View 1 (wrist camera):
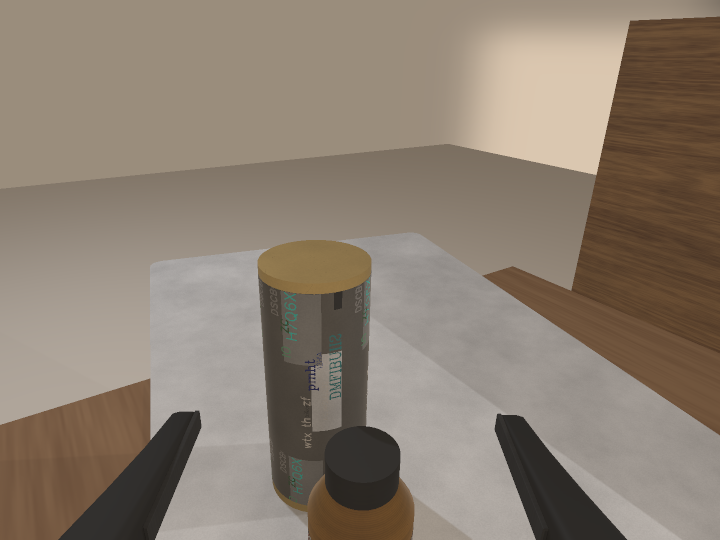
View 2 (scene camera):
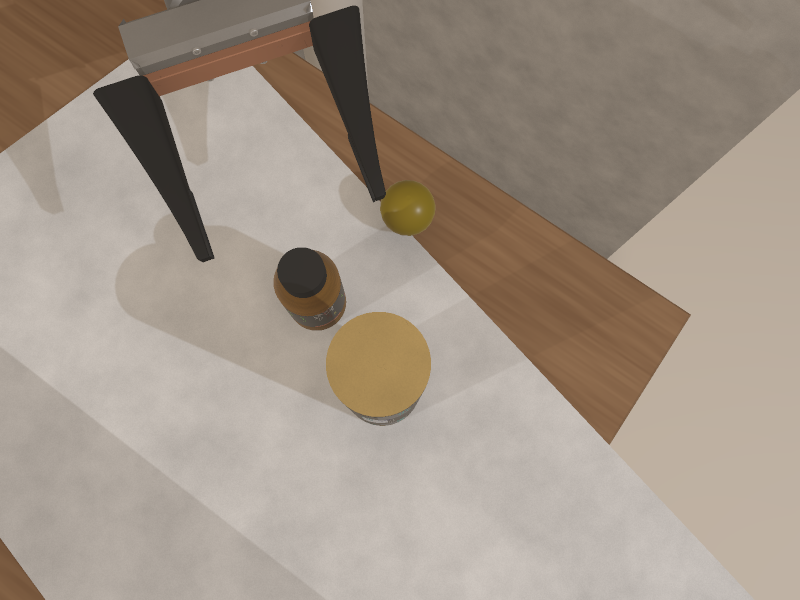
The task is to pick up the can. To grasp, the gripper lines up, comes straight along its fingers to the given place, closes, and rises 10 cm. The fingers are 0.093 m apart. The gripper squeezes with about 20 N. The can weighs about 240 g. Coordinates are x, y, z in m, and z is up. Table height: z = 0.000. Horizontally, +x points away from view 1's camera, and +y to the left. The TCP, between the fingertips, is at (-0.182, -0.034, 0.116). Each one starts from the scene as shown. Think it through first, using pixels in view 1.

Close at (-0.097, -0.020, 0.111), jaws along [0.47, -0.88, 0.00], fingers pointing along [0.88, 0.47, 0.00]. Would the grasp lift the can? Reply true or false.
Open fingertips: (224, 329) and (403, 288)
Their height above the table: 0.111 m
Way in: clear.
The fingers overlap it by 0.021 m from their tips.
Width at the pads: 0.051 m
Once gripped, the pads press on it about 10° from head-on.
Weight: about 240 g
Center of mass: (317, 377)
The pads can hold that.
Answer: true

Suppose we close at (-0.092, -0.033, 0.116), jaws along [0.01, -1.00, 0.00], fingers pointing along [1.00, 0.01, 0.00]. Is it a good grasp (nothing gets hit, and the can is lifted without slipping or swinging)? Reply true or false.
Open fingertips: (254, 291) and (446, 294)
Their height above the table: 0.116 m
Way in: clear.
The fingers overlap it by 0.028 m from their tips.
Width at the pads: 0.053 m
Once gripped, the pads press on it about 10° from head-on.
Weight: about 240 g
Center of mass: (317, 377)
The pads can hold that.
Answer: true

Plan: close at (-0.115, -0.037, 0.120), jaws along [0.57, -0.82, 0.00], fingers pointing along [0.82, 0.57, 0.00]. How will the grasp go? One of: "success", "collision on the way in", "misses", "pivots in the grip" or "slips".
Open fingertips: (260, 339) and (436, 285)
Their height above the table: 0.120 m
Way in: clear.
Between the pads: nothing. They close 0.003 m short of it.
Answer: misses

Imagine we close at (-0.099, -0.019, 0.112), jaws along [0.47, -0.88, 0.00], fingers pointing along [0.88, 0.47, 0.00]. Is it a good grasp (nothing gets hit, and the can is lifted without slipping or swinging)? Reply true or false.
Open fingertips: (223, 327) and (404, 287)
Their height above the table: 0.112 m
Way in: clear.
The fingers overlap it by 0.020 m from their tips.
Width at the pads: 0.050 m
Once gripped, the pads press on it about 15° from head-on.
Weight: about 240 g
Center of mass: (317, 377)
The pads can hold that.
Answer: true

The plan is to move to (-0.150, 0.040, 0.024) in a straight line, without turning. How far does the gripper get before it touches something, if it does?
Path of the gripper's tip: (348, 419) to (182, 531)
Height above the table: 0.116 m to 0.024 m
After 0.046 m, a finger hits the bottle at (399, 467).
Answer: About 0.046 m
